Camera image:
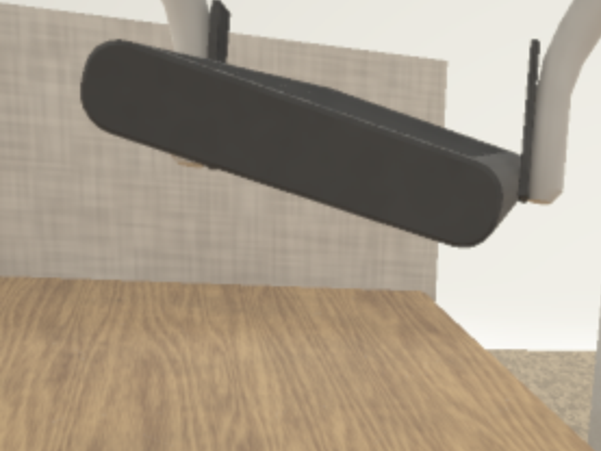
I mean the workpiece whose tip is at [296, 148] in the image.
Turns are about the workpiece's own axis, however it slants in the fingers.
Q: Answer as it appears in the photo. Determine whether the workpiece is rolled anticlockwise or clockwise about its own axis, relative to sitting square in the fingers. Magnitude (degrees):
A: 13° clockwise

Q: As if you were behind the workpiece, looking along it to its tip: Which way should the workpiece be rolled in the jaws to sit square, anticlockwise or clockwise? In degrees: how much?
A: 13° clockwise
